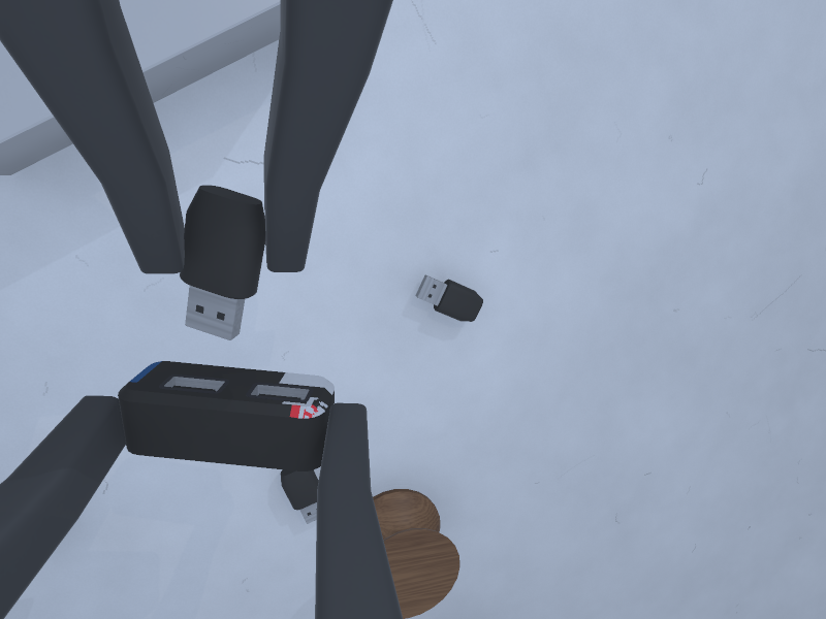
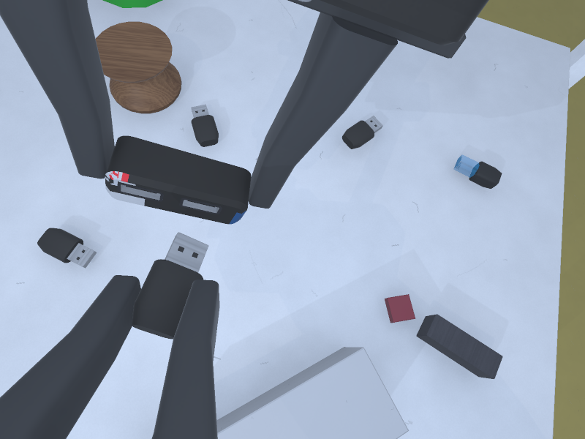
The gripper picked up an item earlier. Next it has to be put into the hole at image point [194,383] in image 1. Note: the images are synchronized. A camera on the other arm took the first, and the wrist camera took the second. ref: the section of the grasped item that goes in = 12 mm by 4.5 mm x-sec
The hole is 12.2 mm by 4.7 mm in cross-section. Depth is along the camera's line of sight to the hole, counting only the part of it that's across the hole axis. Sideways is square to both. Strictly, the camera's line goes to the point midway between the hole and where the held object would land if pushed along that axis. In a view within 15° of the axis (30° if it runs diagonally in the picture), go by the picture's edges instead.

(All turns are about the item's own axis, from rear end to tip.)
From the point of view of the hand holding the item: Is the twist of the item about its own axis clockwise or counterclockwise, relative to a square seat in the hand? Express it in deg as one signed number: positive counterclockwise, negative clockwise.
-27
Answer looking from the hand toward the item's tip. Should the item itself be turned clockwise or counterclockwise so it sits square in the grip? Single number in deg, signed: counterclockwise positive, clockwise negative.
27
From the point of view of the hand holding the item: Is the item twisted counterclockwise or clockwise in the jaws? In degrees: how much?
27° clockwise
